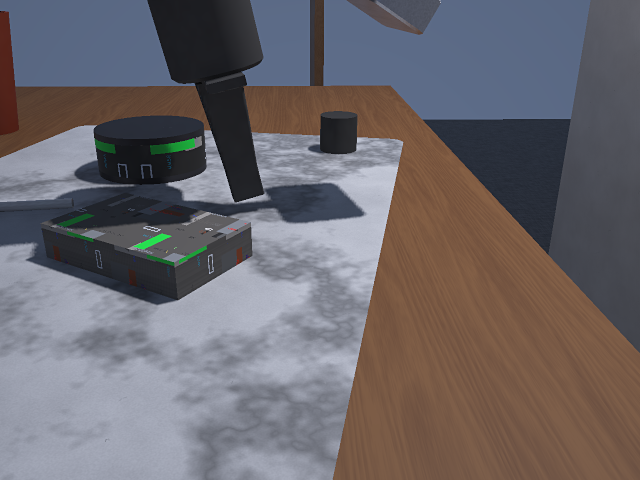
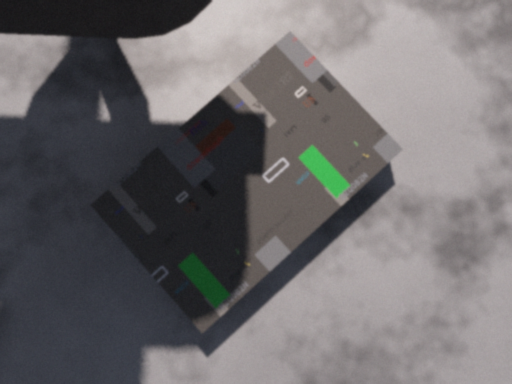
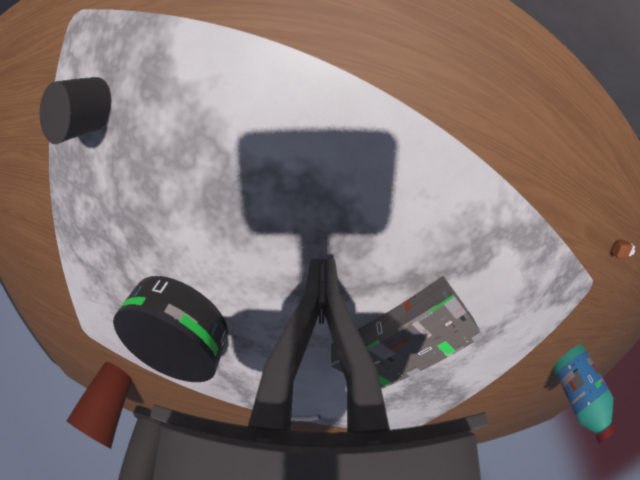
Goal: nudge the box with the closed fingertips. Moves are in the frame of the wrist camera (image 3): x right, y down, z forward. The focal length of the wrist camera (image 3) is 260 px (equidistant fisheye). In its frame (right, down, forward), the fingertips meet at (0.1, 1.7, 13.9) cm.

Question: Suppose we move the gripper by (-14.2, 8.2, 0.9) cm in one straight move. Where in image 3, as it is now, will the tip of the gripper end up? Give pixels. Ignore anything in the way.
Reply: (137, 369)

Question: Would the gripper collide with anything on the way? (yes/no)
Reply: yes
